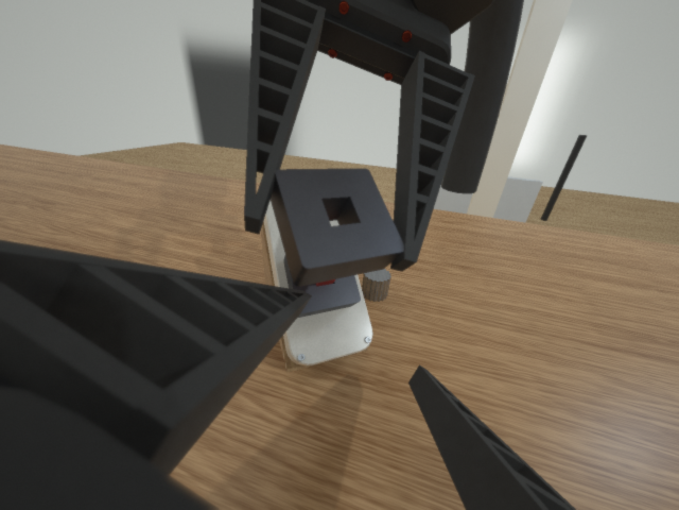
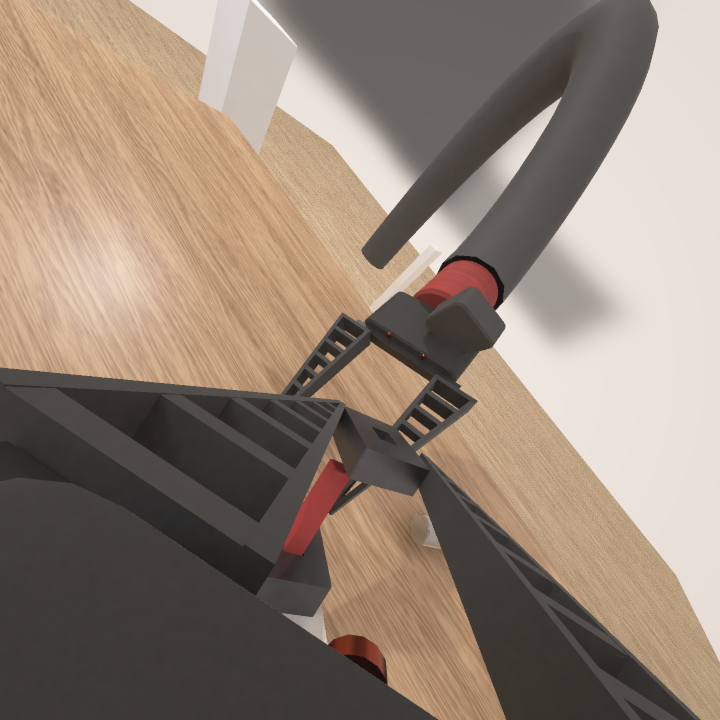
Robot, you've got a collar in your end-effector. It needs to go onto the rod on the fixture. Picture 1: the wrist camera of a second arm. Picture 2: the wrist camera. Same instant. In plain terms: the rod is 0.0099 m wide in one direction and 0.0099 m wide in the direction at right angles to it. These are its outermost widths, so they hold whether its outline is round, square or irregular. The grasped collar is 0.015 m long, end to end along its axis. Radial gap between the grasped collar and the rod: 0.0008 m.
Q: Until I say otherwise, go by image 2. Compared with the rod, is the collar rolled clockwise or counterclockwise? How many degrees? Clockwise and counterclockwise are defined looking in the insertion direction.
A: Counterclockwise, 3°
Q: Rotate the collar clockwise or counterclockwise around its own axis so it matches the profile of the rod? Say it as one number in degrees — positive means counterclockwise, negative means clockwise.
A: -3
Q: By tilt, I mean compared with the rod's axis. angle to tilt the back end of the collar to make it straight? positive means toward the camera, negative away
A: -7°
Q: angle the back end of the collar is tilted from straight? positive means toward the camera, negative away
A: +7°
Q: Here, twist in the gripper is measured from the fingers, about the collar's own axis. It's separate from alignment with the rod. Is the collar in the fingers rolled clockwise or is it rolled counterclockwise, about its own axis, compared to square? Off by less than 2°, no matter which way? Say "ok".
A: Counterclockwise
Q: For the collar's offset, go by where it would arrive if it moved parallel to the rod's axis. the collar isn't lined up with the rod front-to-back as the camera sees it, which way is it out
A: back, away from the camera
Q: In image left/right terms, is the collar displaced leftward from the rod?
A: No
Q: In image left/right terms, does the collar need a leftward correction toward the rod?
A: Yes
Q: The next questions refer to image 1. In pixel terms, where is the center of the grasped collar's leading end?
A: (328, 233)
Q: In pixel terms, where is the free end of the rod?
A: (347, 245)
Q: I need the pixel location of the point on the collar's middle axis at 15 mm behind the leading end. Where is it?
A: (340, 211)
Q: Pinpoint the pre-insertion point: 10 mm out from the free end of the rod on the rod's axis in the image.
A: (355, 235)
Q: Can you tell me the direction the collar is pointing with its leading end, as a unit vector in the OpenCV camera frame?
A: [-0.32, 0.45, 0.83]
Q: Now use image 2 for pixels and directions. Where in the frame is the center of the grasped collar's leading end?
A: (368, 460)
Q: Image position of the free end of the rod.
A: (341, 466)
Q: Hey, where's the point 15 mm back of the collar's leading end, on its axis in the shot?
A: (383, 436)
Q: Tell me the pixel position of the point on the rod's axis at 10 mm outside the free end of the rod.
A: (351, 449)
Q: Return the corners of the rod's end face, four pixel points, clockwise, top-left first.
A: (332, 458), (345, 464), (350, 474), (336, 468)
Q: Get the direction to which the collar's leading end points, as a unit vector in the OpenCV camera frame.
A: [-0.51, 0.86, 0.10]
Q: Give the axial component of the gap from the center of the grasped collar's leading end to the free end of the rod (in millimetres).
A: 9.5 mm
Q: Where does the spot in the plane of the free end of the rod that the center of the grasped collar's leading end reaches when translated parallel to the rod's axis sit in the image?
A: (359, 476)
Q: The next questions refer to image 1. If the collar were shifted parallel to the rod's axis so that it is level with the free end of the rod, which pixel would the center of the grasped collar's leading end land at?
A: (323, 243)
